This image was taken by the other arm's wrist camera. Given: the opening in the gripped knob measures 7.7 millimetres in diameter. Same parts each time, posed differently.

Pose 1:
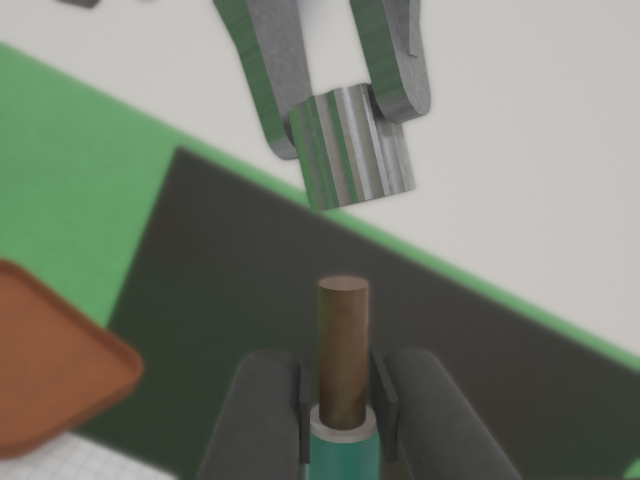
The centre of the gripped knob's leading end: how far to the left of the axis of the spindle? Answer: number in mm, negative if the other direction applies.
-2.8
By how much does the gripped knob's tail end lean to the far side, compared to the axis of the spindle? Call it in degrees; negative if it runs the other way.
8
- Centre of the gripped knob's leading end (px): (363, 201)
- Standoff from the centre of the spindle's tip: 11.5 mm

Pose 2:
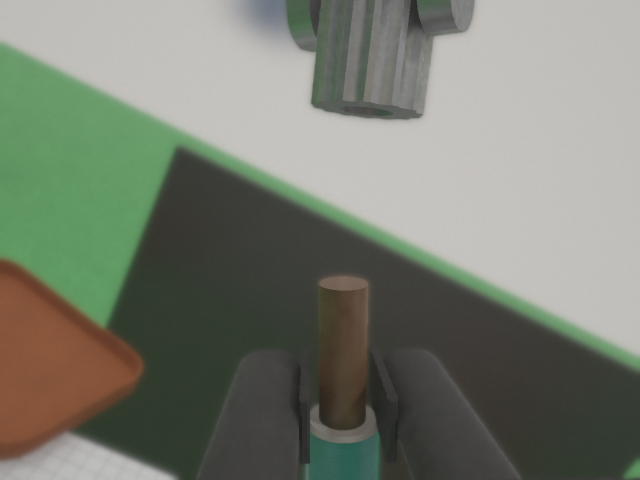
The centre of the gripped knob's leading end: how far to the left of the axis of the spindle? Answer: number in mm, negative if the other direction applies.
-3.0
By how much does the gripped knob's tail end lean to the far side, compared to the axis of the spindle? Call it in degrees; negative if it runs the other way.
5
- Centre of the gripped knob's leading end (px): (366, 111)
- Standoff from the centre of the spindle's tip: 24.9 mm

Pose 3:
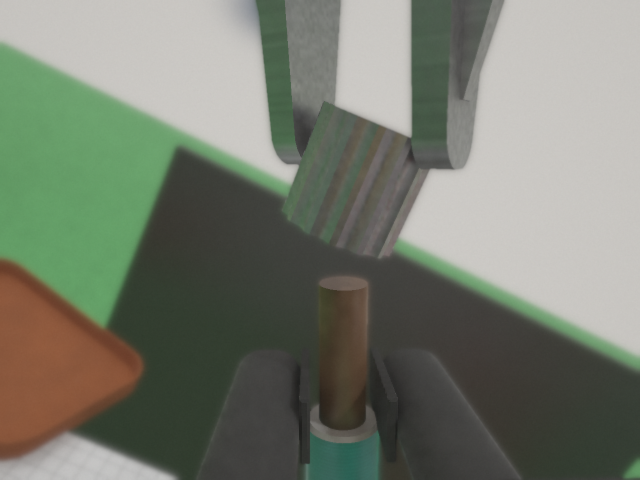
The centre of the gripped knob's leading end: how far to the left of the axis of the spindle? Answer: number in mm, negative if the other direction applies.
1.1
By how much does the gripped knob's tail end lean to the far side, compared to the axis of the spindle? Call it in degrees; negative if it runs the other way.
-4
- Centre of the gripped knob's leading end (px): (336, 230)
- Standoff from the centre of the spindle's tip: 8.3 mm

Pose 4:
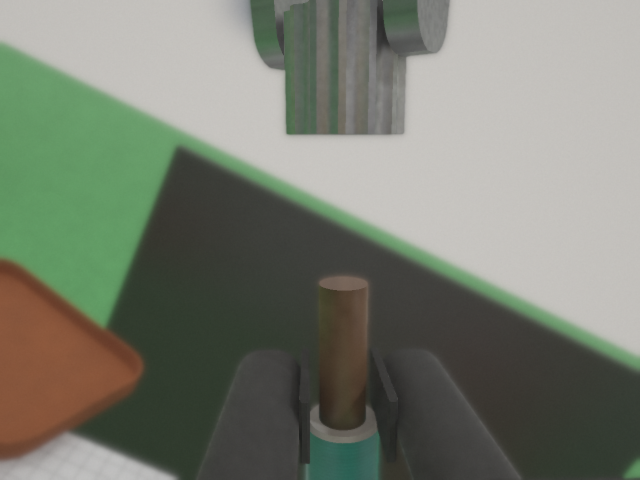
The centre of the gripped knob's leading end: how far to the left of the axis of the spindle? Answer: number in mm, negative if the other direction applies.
0.0
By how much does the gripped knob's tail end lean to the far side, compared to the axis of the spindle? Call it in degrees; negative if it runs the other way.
0
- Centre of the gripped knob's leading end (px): (344, 134)
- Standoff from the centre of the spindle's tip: 21.5 mm
